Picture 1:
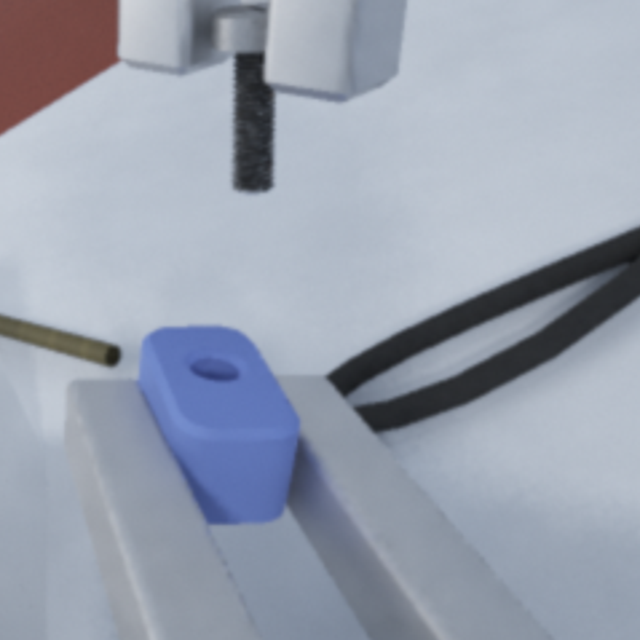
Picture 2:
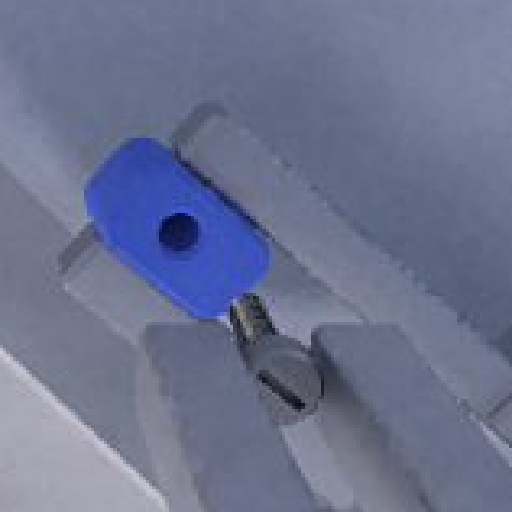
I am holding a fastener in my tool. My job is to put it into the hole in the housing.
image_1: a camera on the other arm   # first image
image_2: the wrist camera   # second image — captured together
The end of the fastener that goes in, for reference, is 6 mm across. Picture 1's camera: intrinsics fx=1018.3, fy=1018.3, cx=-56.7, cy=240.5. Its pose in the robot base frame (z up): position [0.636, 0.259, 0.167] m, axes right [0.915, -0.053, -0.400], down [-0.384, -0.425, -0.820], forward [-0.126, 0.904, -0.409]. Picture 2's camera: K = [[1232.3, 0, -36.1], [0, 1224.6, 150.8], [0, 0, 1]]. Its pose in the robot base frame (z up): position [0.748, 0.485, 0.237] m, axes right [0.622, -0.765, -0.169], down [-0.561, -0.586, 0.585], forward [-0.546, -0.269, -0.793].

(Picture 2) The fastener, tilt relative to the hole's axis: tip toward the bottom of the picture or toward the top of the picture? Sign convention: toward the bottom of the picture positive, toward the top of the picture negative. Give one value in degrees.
1
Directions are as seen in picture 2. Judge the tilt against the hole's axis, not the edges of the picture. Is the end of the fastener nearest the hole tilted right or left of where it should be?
right
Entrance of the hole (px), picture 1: (215, 364)
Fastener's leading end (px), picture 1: (252, 188)
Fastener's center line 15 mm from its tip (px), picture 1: (254, 82)
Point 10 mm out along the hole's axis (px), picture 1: (223, 307)
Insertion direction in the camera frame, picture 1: [0.00, 0.90, 0.43]
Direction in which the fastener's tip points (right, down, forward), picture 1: [0.08, 0.94, 0.33]
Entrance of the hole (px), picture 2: (180, 234)
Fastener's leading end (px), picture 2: (246, 310)
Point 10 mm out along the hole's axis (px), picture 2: (196, 257)
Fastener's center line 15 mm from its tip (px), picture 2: (266, 355)
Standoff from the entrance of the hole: 30.1 mm
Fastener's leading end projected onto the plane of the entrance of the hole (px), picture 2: (192, 235)
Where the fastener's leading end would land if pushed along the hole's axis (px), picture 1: (227, 370)
